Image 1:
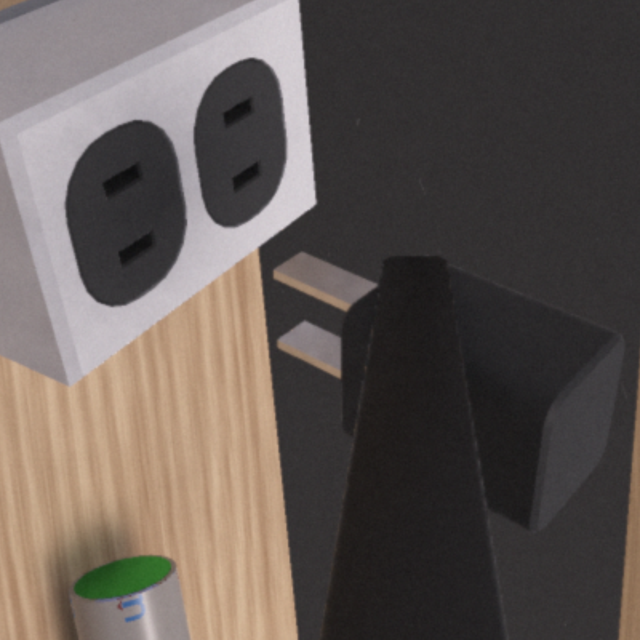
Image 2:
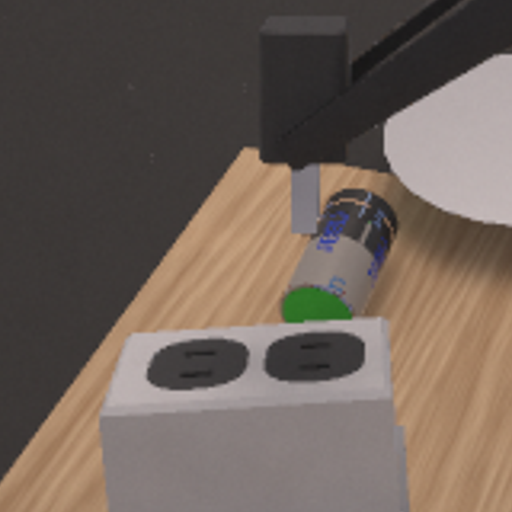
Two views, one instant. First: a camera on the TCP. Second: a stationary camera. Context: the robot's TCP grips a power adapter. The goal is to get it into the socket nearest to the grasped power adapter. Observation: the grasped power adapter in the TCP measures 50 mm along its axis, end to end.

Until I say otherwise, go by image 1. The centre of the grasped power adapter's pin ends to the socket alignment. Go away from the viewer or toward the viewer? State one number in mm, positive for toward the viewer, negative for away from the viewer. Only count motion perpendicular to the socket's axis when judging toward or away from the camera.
3.5
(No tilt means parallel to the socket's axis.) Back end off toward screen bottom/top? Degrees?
Toward screen bottom, 4°
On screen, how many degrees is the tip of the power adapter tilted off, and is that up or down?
4°, up
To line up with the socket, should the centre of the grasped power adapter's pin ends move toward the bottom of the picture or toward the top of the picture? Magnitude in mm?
Up, 4.1 mm
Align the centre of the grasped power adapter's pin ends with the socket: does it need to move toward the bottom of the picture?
No
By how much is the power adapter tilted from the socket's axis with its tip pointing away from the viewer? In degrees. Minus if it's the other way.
2
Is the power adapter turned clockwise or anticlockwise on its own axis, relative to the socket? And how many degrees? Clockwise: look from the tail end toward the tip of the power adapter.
Clockwise, 2°
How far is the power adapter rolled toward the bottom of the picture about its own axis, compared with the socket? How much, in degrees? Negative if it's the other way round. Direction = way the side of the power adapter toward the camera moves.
-2
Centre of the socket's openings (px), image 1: x=130, y=215
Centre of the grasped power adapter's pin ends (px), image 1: x=287, y=299
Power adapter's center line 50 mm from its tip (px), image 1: x=580, y=435
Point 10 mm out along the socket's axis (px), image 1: x=177, y=231
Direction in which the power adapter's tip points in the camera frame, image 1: [-0.82, -0.36, 0.45]
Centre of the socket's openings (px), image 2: x=314, y=355
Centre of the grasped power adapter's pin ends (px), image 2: x=305, y=226
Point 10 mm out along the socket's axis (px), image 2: x=311, y=316
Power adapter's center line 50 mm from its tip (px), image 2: x=305, y=24
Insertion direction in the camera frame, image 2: [0.08, 0.99, 0.15]
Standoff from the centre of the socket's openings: 31.0 mm
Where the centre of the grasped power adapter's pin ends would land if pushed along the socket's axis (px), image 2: x=315, y=346
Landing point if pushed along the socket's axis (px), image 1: x=136, y=244
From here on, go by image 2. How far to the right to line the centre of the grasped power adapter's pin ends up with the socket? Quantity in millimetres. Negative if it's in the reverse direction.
-0.4
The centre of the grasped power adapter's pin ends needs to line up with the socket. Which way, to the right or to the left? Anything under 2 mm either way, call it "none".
none
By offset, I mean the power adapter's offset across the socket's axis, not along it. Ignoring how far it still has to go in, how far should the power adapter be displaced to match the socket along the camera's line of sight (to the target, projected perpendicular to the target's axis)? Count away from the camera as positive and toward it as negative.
-5.4 mm
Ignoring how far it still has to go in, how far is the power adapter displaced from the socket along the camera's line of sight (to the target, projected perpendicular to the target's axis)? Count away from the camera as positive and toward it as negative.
+5.4 mm
